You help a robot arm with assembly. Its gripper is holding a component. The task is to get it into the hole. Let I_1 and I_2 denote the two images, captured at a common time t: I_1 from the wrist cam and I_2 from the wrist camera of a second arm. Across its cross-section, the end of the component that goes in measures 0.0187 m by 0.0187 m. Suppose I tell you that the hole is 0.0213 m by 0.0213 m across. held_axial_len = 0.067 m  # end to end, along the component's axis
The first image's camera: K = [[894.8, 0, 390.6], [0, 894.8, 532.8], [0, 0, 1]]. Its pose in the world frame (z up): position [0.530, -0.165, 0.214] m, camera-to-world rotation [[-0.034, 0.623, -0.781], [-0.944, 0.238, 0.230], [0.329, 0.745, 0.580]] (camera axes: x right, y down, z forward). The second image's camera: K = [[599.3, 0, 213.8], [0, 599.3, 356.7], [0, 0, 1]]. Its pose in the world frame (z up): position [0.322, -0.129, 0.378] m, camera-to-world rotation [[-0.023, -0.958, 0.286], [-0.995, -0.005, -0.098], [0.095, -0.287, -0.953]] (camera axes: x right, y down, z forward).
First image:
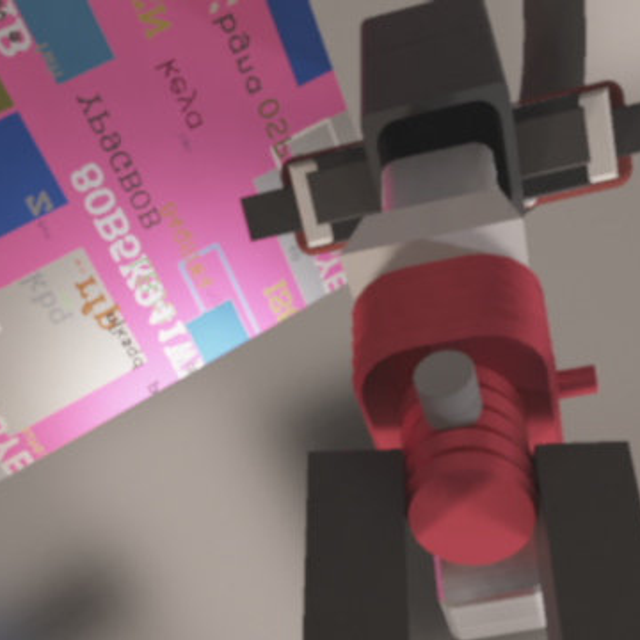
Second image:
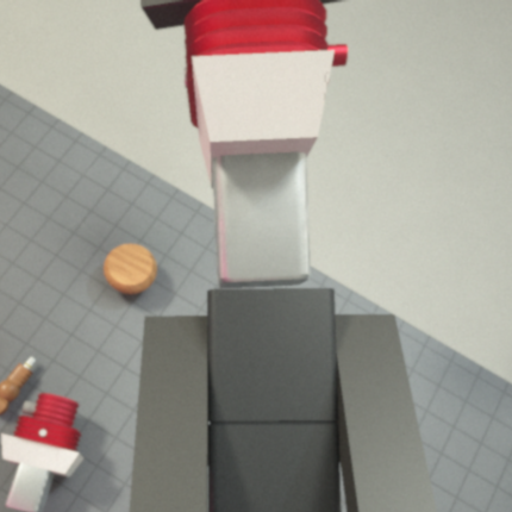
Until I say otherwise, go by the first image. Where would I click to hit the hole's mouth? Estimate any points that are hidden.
(445, 171)
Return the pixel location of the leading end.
(443, 196)
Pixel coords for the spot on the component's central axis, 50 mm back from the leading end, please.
(463, 420)
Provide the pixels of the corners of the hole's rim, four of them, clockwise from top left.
(371, 125), (498, 94), (514, 213), (399, 239)
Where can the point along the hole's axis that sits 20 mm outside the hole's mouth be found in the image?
(453, 230)
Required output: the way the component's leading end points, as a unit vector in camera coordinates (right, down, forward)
[-0.03, -0.84, 0.54]
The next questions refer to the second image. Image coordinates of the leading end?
(261, 284)
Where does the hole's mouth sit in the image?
(266, 302)
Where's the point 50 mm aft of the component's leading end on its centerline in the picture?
(252, 41)
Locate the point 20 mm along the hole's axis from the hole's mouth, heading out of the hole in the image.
(264, 212)
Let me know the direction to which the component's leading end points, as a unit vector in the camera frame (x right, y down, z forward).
[0.04, 1.00, 0.05]
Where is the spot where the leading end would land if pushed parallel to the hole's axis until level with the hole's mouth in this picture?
(261, 299)
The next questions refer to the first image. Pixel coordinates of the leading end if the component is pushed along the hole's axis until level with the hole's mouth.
(442, 187)
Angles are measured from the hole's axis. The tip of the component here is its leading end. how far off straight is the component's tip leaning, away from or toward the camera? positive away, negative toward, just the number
-10°
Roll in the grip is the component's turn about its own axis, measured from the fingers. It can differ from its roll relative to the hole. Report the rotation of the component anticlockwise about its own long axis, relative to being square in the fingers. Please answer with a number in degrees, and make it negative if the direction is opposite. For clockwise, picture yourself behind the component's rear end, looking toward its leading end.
12
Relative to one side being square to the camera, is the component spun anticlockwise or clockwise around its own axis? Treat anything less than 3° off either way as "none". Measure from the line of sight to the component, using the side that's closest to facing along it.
anticlockwise
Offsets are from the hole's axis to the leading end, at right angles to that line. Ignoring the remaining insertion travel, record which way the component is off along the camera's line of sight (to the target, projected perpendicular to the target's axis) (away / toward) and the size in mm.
Away, 3 mm
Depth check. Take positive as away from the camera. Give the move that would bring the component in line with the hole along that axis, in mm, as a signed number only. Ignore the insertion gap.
-3
